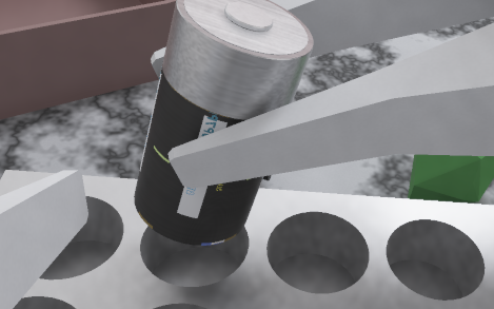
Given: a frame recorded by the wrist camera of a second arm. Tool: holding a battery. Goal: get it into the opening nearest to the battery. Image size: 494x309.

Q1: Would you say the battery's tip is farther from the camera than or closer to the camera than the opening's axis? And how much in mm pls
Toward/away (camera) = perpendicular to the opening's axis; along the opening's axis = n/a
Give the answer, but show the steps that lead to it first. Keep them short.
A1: Bottom at (192, 204), opening at (195, 242)
Gap along the axis ≈ 18.0 mm
Pushed straight in, it lands at (195, 242)
Its miss has a component of 0.0 px closer to the camera
Scale that way ≈ 2.47 px/mm
Offset = 0.0 / 2.47 = 0.0 mm
Answer: 0.0 mm
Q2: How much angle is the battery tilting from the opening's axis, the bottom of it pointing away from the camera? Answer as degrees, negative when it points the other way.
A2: -4
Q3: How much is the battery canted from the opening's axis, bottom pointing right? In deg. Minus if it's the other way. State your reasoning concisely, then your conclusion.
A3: Bottom at (192, 204)
50 mm back along its center line: (236, 59)
If it were straight, that would be at (182, 61)
The difference has a component of 54.1 px right
At about 4.26 px/mm, that's 54.1 / 4.26 = 12.7 mm
Its upper end leans asin(12.7 / 50) = 15° that way, so its bottom points left
Answer: -15
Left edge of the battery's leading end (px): (133, 198)
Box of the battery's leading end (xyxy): [134, 167, 246, 246]
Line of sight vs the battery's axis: 48°
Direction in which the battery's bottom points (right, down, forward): [-0.36, 0.73, 0.58]
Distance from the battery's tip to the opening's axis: 0.2 mm
